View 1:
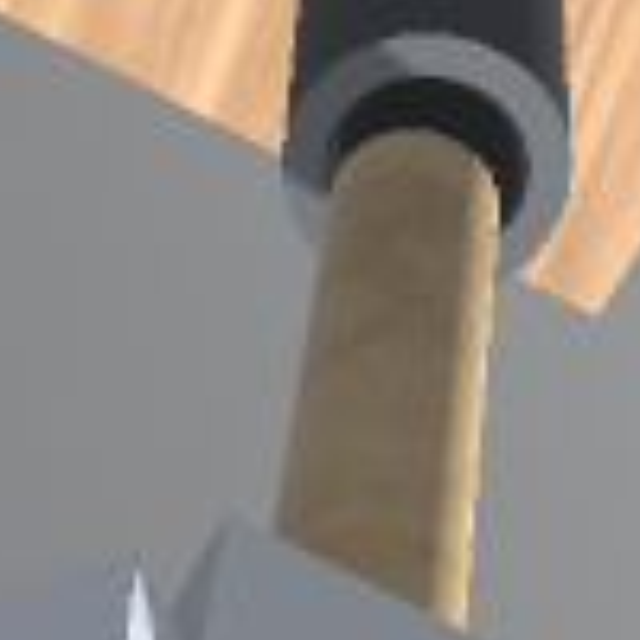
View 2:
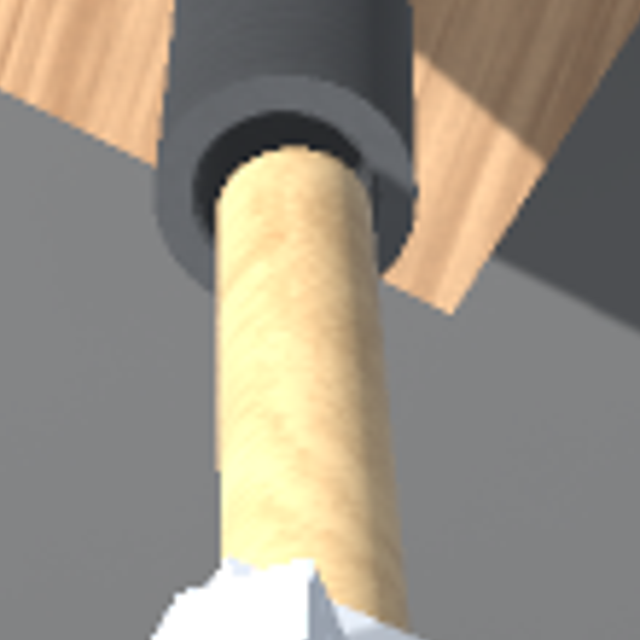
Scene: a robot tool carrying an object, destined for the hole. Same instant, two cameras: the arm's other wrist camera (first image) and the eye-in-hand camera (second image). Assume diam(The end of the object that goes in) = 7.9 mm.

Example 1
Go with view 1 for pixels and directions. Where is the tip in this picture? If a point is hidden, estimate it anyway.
(413, 208)
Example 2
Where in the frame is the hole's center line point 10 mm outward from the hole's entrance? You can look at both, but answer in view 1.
(423, 261)
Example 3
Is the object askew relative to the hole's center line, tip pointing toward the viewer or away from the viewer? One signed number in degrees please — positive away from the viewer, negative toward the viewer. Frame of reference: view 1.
0.7
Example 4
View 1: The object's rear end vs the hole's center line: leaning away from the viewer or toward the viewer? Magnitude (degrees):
toward, 0.7°
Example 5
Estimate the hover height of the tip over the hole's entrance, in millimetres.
3.5 mm
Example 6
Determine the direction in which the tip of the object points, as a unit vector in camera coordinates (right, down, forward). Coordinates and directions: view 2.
[-0.05, -0.53, 0.85]
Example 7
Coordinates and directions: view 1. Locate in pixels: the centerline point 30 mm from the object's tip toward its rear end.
(373, 518)
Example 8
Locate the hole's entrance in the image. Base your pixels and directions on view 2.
(285, 197)
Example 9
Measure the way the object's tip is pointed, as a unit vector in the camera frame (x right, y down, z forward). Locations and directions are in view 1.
[0.09, -0.49, 0.87]
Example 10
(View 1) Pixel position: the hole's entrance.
(426, 169)
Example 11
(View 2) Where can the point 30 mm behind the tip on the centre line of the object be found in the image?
(310, 525)
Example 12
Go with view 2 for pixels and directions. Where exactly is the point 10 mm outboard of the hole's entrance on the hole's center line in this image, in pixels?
(282, 284)
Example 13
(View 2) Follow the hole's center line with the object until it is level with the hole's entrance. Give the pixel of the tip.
(295, 190)
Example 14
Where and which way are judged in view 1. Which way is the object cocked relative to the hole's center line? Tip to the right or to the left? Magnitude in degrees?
right, 2.2°
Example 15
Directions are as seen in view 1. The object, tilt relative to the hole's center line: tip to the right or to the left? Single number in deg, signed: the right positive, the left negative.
2.2
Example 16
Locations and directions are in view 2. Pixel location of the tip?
(294, 219)
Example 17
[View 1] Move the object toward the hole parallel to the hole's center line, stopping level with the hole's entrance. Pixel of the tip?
(414, 177)
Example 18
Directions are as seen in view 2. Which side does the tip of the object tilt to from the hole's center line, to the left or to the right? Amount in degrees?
left, 2.2°
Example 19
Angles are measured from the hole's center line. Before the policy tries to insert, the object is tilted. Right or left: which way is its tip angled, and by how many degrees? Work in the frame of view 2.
Left, 2.2 degrees
